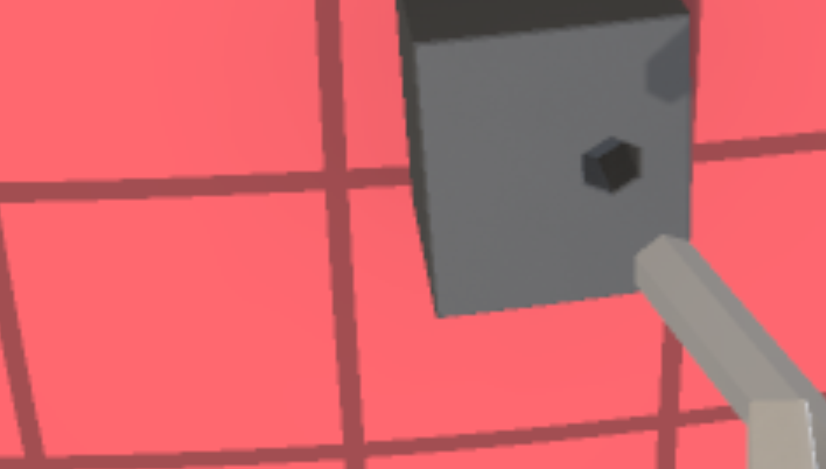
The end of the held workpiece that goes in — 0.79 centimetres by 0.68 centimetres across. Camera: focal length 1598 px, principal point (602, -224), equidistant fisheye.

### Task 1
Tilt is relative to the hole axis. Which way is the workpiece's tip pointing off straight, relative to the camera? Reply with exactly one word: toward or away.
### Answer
toward

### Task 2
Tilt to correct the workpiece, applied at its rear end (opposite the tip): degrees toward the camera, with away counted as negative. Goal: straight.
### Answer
5°

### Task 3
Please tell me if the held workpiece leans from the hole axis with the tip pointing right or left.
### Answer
left

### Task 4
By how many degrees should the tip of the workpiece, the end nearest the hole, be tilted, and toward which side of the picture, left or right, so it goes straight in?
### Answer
10° to the right

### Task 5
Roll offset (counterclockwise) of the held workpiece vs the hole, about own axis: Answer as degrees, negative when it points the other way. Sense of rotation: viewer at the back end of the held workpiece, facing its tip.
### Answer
0

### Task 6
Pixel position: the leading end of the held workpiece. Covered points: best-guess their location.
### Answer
(660, 260)

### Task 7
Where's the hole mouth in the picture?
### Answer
(611, 166)

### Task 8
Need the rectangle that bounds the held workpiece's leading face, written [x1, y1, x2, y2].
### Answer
[636, 236, 683, 282]

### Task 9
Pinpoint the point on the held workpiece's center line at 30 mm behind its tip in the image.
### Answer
(786, 413)

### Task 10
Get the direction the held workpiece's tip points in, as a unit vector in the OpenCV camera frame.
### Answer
[-0.39, -0.28, 0.87]

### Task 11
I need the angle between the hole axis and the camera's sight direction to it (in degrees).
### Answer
32°

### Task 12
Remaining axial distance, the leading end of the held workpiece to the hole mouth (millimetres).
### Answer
24.4 mm

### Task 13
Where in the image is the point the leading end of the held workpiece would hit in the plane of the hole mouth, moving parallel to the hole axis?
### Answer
(615, 157)

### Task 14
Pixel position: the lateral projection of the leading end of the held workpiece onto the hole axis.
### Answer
(655, 269)

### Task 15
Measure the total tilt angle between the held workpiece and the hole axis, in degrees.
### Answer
12°
